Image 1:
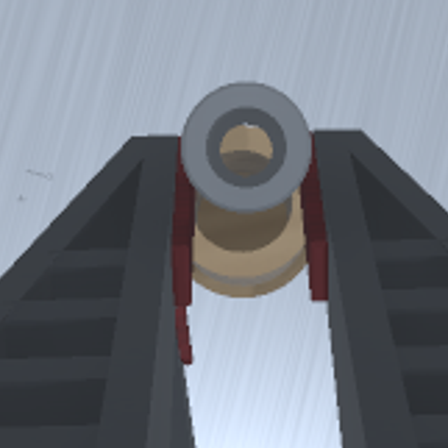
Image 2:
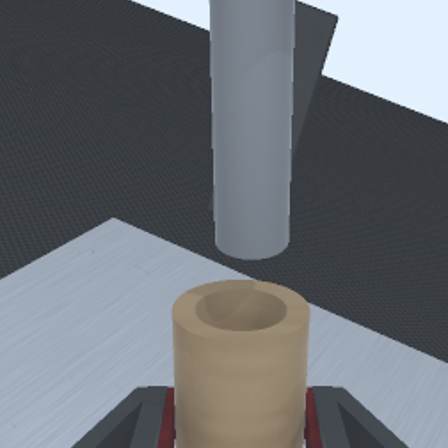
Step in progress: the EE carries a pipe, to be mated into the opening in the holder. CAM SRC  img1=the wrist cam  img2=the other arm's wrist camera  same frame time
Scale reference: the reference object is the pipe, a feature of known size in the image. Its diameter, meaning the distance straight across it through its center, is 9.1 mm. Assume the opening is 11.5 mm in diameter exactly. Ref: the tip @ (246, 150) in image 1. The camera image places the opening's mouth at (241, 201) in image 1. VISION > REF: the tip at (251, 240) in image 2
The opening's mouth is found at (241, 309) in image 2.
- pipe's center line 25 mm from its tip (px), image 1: (246, 149)
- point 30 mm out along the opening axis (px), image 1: (239, 173)
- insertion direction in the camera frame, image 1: [0.02, 0.08, 1.00]
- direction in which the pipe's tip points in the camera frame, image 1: [0.02, -0.03, 1.00]
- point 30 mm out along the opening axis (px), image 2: (243, 61)
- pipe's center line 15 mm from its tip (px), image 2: (251, 125)
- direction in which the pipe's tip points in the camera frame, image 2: [0.01, 0.77, 0.64]
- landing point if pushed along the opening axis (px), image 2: (251, 292)
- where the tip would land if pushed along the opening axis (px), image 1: (246, 157)
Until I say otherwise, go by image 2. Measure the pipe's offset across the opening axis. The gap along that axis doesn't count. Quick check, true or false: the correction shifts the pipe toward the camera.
True
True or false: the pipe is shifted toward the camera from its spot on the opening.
False
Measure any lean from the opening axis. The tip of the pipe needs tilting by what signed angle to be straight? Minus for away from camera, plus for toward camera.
+7°
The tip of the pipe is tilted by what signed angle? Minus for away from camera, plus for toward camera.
-7°
